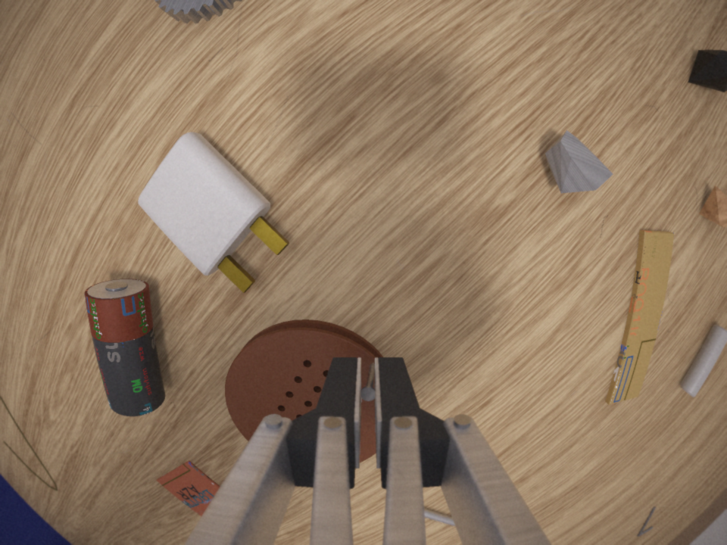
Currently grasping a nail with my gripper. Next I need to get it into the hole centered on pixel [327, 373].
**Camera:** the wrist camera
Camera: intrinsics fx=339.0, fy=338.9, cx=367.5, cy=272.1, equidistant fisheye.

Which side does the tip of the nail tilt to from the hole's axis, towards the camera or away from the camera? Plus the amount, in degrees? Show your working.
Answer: If it were straight, the nail would be seen about 29° from end-on
It's seen about 24° from end-on
Its tail end leans 29 - 24 = 5° towards the camera, so its tip points away from the camera
Answer: away, 5 degrees
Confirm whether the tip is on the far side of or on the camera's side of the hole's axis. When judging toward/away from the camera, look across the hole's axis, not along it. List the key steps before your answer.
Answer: Tip at (373, 362), hole at (327, 373)
Gap along the axis ≈ 2.6 mm
Pushed straight in, it lands at (373, 359)
Its miss has a component of 18.6 px towards the camera
Scale that way ≈ 2.03 px/mm
Offset = 18.6 / 2.03 = 9.2 mm
Answer: camera's side
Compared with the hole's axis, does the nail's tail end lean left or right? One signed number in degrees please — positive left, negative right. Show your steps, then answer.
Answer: Tip at (373, 362)
20 mm back along its center line: (369, 385)
If it were straight, that would be at (374, 389)
The difference has a component of 5.0 px left
At about 2.81 px/mm, that's 5.0 / 2.81 = 1.8 mm
Its tail end leans asin(1.8 / 20) = 5° that way, so its tip points right
Answer: +5
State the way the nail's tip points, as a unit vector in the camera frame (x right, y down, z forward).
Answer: [0.08, -0.15, 0.98]
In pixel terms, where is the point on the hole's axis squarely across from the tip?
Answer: (326, 376)
